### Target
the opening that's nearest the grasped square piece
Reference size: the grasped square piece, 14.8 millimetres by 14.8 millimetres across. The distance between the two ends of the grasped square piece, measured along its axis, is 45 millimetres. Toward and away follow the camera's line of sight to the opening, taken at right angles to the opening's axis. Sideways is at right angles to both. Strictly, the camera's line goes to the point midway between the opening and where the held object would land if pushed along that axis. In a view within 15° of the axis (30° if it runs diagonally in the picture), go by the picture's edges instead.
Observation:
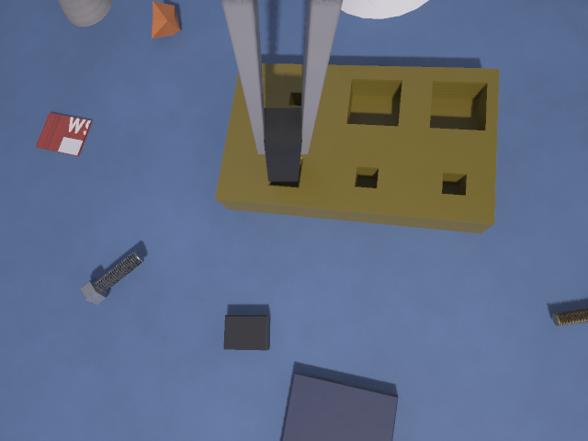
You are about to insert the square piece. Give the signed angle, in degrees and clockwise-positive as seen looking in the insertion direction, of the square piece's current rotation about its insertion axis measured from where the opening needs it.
-9°
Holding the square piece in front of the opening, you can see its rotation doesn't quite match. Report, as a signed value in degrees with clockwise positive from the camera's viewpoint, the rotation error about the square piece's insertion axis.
-9 degrees
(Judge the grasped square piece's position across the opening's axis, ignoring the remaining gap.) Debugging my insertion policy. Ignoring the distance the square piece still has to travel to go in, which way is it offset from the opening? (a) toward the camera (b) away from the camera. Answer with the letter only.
b
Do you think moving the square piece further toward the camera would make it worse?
No
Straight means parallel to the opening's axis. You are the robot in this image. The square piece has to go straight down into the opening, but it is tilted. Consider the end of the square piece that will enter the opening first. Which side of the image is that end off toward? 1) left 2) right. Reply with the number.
1
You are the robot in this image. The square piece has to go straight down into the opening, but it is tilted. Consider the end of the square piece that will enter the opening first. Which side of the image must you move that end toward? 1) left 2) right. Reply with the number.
2
